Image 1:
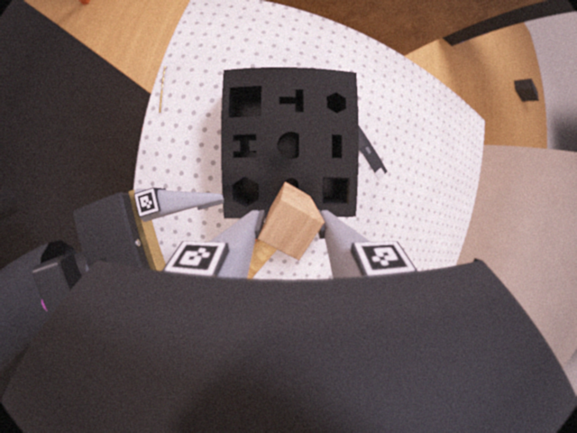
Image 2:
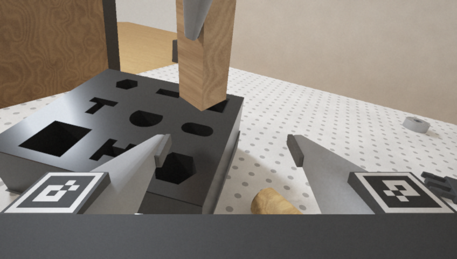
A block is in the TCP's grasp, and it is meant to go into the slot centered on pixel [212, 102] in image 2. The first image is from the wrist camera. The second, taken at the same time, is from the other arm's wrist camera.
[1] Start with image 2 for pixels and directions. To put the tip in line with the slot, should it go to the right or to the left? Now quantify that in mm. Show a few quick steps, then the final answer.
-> Tip at (202, 98), slot at (212, 102)
Gap along the axis ≈ 27.0 mm
Pushed straight in, it lands at (201, 132)
Its miss has a component of 9.5 px to the left
Scale that way ≈ 1.32 px/mm
Offset = 9.5 / 1.32 = 7.2 mm
=> Right, 7.2 mm
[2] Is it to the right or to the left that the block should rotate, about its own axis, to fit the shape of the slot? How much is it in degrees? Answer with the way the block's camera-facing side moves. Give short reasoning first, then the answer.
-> Across its tip, its midline runs from (190, 103) to (213, 93)
Matched to the slot, that would run from (197, 106) to (207, 90)
So it's rolled about 30° to the left
=> Right, 30°
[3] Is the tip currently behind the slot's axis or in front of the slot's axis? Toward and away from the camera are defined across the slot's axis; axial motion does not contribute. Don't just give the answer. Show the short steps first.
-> Image 2: tip at (202, 98), slot at (212, 102)
Image 1: tip at (290, 201), slot at (336, 191)
Let g be the gap along the axis, d the offset away from image 2's camera, and s the offset to the right in image 2
s ≈ -7.2 mm
In image 2 it looks 2.1 mm out along the axis: 0.86 g + 0.52 d + 0.01 s = 2.1
In image 1 it looks 21.3 mm across the axis (down is positive): -0.66 d + 0.75 s = 21.3
Solving: g = 27.0 mm, d = -40.5 mm
=> In front
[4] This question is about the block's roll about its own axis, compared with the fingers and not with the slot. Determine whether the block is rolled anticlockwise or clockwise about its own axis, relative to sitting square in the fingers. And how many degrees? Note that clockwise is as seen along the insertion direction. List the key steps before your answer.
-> Across its tip, its midline runs from (190, 103) to (213, 93)
Square in the fingers, that would run from (197, 106) to (207, 90)
So it's rolled about 30° clockwise
=> Clockwise, 30°
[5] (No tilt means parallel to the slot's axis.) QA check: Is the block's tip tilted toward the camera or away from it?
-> The tip is tilted 3° away from the camera.
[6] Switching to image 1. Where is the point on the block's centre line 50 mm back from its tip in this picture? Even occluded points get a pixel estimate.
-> (290, 219)
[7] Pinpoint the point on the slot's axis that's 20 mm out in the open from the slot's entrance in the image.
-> (342, 194)
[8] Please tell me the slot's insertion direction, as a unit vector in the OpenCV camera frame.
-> [-0.05, -0.21, 0.98]
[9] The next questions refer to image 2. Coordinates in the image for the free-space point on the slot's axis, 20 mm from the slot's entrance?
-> (214, 80)
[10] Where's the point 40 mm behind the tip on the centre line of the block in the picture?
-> (205, 33)
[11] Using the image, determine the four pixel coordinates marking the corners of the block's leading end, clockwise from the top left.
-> (180, 96), (203, 87), (224, 99), (201, 111)
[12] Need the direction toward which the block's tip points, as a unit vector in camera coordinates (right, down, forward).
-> [-0.10, 0.75, 0.65]
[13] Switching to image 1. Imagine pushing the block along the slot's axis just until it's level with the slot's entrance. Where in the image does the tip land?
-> (288, 195)
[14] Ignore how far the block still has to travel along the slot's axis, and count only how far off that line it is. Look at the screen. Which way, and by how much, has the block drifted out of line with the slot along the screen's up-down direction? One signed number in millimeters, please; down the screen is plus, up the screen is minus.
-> +3.7 mm
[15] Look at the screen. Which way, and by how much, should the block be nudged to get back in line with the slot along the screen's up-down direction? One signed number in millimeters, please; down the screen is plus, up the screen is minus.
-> -3.7 mm
